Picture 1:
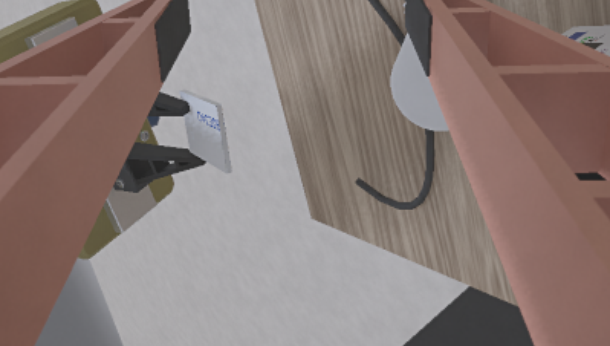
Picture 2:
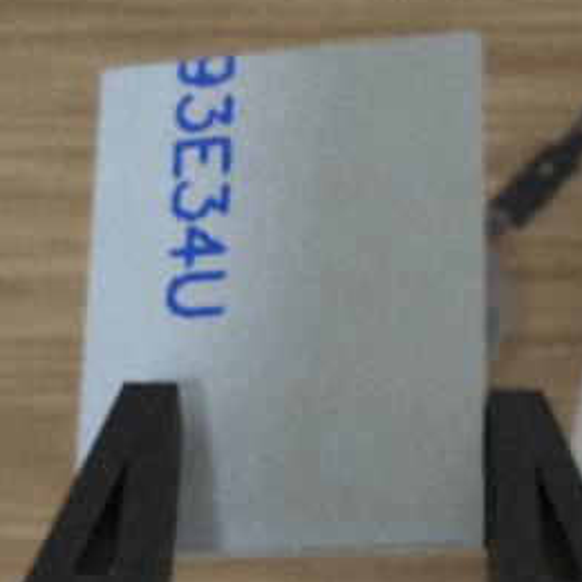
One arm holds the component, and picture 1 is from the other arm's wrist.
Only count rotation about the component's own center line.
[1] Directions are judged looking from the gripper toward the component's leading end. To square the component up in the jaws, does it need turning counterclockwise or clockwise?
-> clockwise

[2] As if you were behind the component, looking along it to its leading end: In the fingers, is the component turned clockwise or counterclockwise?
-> counterclockwise

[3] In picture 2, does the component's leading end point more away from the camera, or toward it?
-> away

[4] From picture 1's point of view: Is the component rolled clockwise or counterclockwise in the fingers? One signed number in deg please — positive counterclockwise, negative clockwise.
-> -12

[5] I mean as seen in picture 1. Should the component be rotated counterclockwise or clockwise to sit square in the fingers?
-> counterclockwise
